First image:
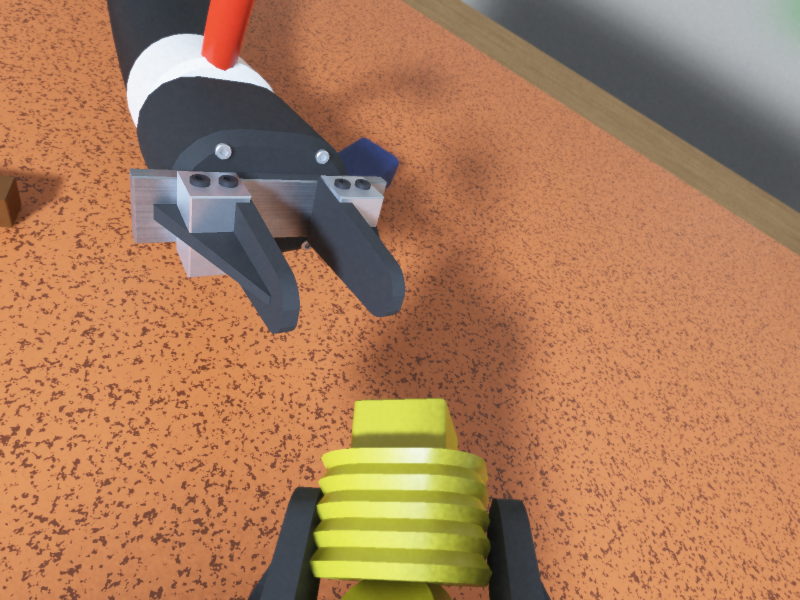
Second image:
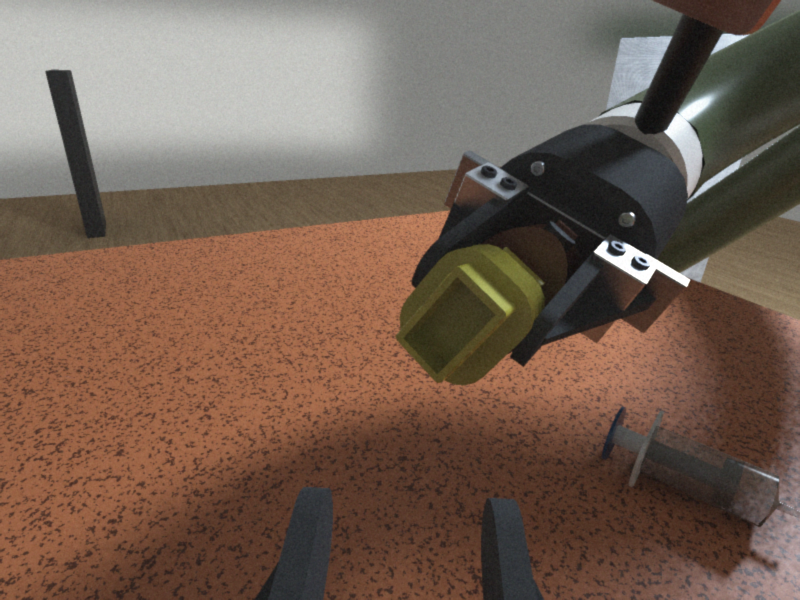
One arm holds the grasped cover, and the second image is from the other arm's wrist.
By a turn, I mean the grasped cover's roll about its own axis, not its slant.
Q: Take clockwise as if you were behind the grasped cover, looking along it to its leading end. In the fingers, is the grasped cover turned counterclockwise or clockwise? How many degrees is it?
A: 10° counterclockwise
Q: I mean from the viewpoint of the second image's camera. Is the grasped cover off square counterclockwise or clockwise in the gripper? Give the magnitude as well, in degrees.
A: 10° clockwise
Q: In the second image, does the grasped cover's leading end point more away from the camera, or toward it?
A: toward
